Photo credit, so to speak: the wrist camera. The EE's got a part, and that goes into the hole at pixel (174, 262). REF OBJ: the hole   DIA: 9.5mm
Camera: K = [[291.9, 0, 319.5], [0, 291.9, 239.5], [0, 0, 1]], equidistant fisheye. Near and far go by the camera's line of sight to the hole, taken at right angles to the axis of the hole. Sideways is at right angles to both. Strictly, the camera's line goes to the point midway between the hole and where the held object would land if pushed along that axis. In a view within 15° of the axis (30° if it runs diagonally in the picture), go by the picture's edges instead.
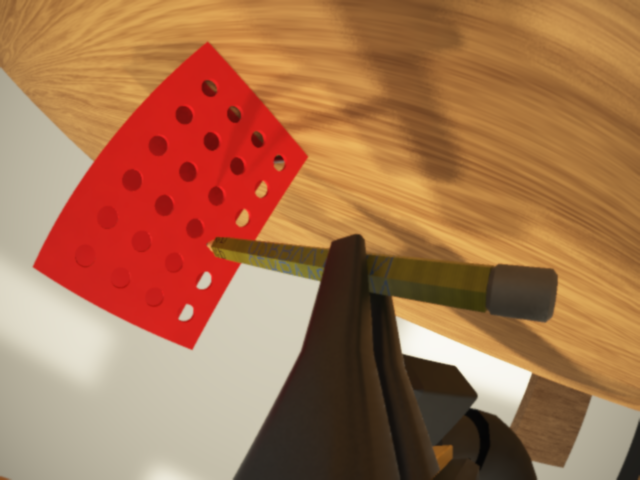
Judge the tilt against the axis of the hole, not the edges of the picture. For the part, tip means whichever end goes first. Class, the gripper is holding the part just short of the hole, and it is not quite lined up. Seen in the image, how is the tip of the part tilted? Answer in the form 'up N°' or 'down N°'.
down 5°
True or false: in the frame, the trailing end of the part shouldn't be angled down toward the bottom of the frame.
False
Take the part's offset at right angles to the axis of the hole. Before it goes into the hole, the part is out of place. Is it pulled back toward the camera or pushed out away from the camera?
Pushed out
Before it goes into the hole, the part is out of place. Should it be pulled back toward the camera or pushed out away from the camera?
Pulled back
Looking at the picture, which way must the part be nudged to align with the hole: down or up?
Down
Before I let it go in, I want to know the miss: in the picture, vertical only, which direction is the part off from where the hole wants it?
Up
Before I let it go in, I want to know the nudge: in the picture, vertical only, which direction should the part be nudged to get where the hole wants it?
Down
